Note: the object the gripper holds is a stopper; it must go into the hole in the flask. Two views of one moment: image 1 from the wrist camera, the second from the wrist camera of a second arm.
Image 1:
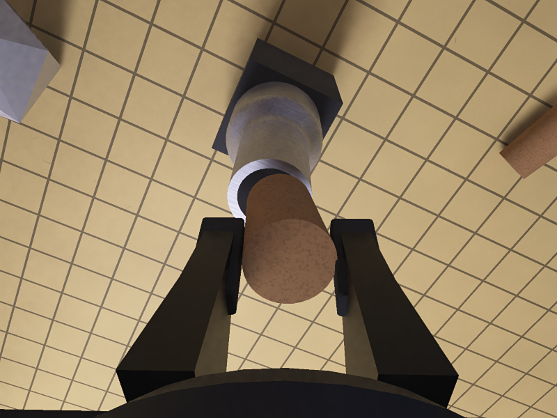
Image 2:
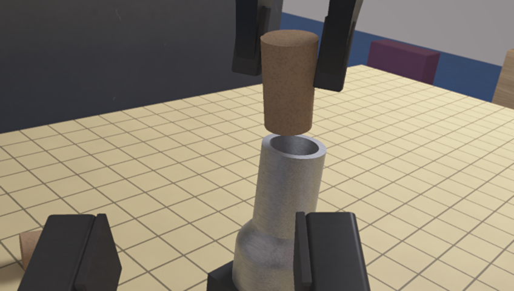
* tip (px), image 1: [279, 204]
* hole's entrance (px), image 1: [269, 198]
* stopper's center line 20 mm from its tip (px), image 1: [284, 235]
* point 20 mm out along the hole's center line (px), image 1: [266, 234]
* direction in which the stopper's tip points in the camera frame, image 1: [-0.07, -0.37, 0.93]
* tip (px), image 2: [288, 125]
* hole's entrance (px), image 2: [294, 144]
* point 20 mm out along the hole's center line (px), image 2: [301, 95]
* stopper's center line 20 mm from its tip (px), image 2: [288, 74]
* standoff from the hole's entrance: 8.4 mm
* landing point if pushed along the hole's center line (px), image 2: [285, 145]
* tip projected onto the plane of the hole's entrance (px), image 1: [279, 191]
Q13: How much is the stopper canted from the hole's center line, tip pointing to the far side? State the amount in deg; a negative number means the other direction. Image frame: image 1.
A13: 7.5
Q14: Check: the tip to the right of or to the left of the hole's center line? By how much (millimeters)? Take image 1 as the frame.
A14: 2.8 mm right
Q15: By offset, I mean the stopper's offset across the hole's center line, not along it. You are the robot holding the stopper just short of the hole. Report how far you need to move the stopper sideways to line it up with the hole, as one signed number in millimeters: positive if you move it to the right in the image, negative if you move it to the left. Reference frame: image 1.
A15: -2.8 mm
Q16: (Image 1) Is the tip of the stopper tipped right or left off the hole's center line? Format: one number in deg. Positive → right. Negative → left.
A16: -4.6
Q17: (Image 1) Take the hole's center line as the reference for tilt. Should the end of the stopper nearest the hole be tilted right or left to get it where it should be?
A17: right
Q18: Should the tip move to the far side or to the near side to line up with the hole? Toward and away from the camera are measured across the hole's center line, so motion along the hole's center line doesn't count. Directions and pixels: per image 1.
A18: far side
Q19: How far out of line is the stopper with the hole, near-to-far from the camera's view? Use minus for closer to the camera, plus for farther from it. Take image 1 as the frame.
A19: -2.6 mm
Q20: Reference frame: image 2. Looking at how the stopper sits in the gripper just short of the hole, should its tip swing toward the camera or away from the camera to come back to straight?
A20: Its tip should swing 6.1° toward the camera.
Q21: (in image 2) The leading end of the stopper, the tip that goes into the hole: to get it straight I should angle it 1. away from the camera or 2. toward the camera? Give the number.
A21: 2
